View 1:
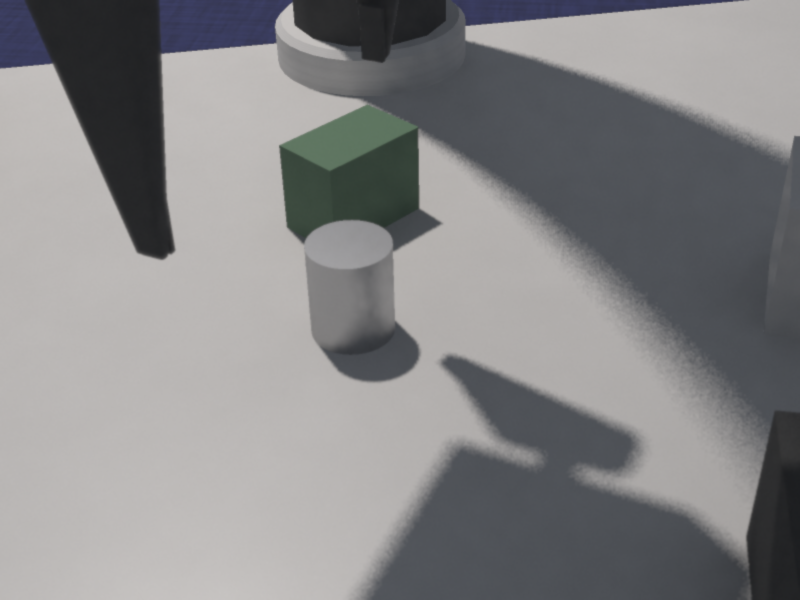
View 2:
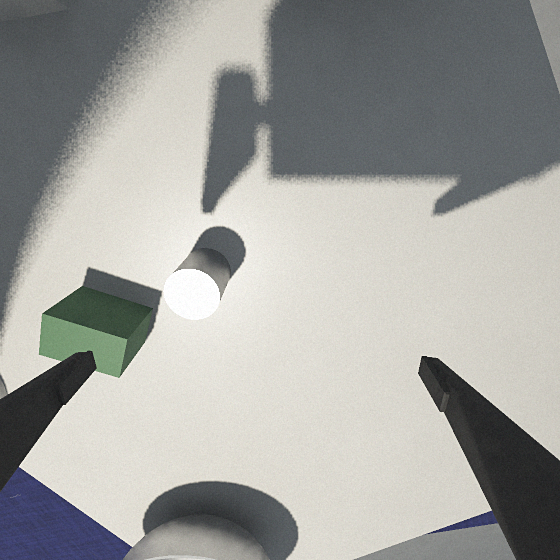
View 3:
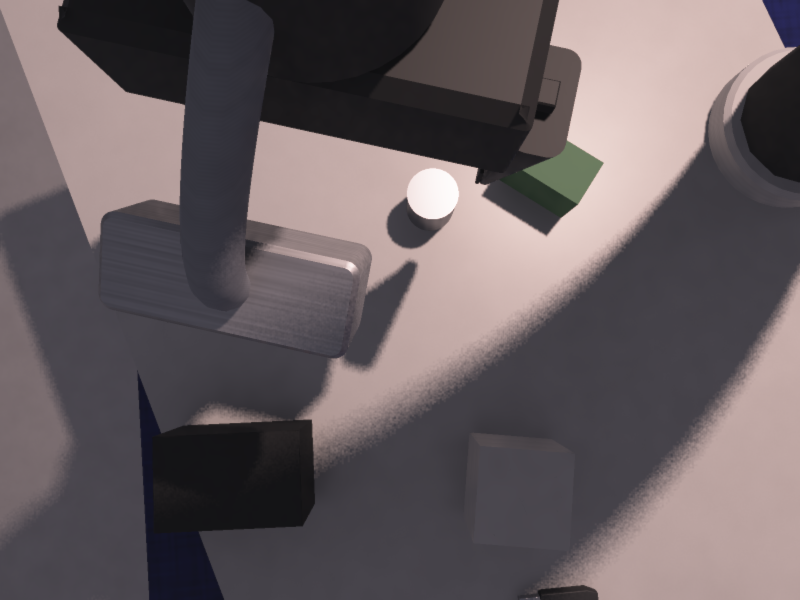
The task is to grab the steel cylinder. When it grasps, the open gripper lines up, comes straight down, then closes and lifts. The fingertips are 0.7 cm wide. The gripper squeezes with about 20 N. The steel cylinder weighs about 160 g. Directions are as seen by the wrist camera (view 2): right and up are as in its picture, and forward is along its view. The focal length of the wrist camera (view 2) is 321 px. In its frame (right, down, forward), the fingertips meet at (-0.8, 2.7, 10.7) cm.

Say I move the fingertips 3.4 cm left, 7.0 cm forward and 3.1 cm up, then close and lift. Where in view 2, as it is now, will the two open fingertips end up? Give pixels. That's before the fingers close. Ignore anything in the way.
(106, 271) and (301, 273)

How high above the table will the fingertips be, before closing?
1.2 cm

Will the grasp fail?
No

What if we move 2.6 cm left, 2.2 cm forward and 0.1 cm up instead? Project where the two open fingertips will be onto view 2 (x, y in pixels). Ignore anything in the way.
(62, 341) and (329, 345)
